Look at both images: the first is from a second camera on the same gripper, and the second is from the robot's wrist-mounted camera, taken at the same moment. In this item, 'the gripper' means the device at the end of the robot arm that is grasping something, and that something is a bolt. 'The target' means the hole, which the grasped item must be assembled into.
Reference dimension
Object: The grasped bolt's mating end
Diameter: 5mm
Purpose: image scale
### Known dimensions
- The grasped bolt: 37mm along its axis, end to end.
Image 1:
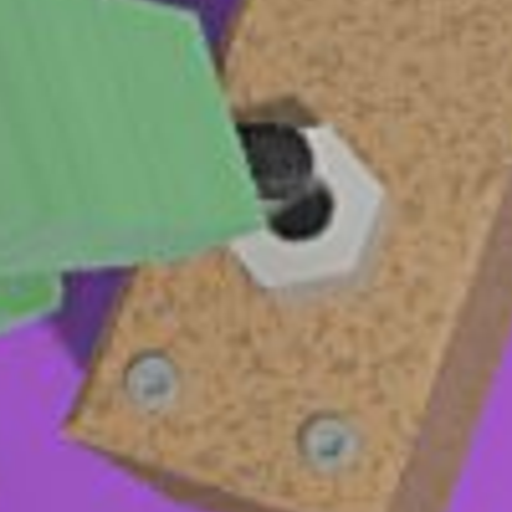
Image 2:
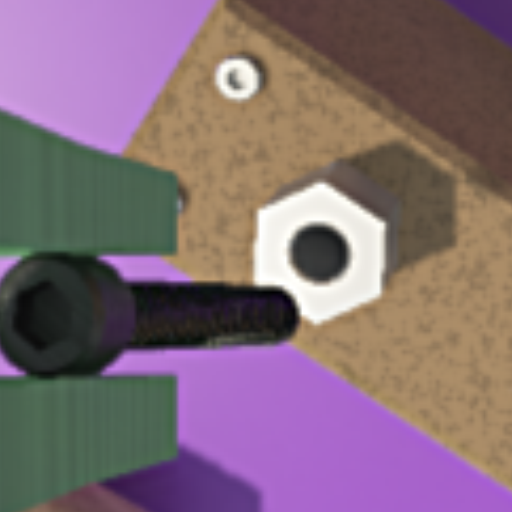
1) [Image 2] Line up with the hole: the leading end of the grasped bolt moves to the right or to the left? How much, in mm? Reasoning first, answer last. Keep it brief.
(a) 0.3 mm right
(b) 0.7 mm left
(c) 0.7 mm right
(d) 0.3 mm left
Tip at [273, 315], hole at [319, 253]
Gap along the axis ≈ 14.9 mm
Pushed straight in, it lands at [311, 261]
Its miss has a component of 8.3 px to the left
Scale that way ≈ 11.35 px/mm
Offset = 8.3 / 11.35 = 0.7 mm
Answer: c

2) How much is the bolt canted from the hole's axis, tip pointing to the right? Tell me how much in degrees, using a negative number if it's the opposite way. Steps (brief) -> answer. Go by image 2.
Tip at [273, 315]
30 mm back along its center line: [97, 315]
If it were straight, that would be at [170, 464]
The difference has a component of 71.5 px to the left
At about 15.22 px/mm, that's 71.5 / 15.22 = 4.7 mm
Its rear end leans asin(4.7 / 30) = 9° that way, so its tip points to the right
Answer: +9

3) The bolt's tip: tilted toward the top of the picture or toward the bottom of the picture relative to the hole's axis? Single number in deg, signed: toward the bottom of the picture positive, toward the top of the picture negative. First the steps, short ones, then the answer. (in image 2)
Tip at [273, 315]
30 mm back along its center line: [97, 315]
If it were straight, that would be at [170, 464]
The difference has a component of 137.1 px toward the top of the picture
At about 14.7 px/mm, that's 137.1 / 14.7 = 9.3 mm
Its rear end leans asin(9.3 / 30) = 18° that way, so its tip points toward the bottom of the picture
Answer: +18

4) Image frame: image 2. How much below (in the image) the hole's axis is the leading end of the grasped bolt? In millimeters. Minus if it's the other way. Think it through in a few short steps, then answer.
Tip at [273, 315], hole at [319, 253]
Gap along the axis ≈ 14.9 mm
Pushed straight in, it lands at [311, 261]
Its miss has a component of 7.5 px toward the bottom of the picture
Scale that way ≈ 11.09 px/mm
Offset = 7.5 / 11.09 = 0.7 mm
Answer: +0.7
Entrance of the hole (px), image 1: [296, 205]
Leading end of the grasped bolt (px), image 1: [281, 161]
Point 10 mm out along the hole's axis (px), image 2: [295, 289]
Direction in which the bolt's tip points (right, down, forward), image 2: [0.22, 0.03, 0.97]
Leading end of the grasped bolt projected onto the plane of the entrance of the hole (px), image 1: [307, 212]
